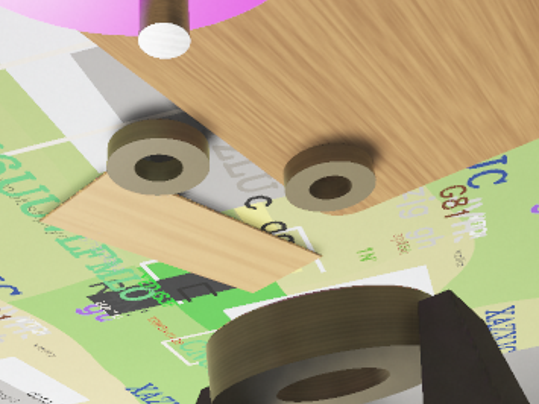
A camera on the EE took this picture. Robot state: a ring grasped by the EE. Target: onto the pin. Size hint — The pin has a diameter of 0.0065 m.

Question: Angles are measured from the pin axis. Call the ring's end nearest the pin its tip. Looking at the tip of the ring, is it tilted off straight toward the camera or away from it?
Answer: Toward
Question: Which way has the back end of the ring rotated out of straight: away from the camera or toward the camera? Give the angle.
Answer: Away from the camera, 5°
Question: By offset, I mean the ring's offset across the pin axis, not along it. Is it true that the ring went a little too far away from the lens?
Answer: Yes
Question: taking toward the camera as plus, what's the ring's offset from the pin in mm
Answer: -20 mm
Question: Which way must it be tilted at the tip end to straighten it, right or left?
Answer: right
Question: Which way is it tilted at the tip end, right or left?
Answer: left
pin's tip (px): x=164, y=41
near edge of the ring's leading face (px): x=331, y=287
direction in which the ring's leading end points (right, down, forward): [-0.18, -0.84, 0.51]
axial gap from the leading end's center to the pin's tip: 32 mm
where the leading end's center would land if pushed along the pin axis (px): x=295, y=125
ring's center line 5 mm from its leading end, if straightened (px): x=328, y=367
